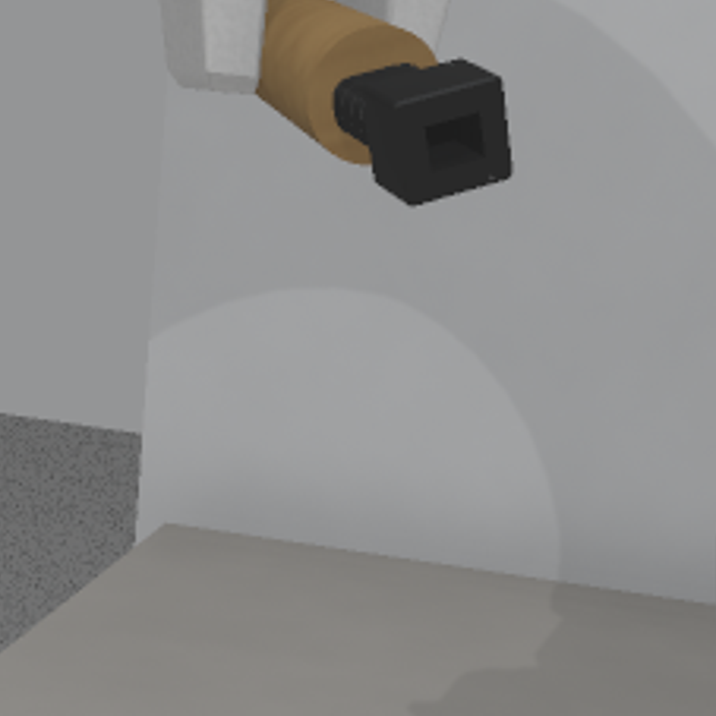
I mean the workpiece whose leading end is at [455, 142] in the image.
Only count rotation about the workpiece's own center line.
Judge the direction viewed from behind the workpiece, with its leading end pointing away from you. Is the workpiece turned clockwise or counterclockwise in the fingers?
clockwise
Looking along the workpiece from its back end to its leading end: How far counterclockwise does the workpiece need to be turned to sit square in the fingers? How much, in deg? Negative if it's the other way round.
20
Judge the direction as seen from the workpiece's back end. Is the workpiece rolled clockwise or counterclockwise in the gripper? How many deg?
clockwise, 20 deg
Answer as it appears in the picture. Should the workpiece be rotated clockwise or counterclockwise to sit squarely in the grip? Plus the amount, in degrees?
clockwise, 20 deg
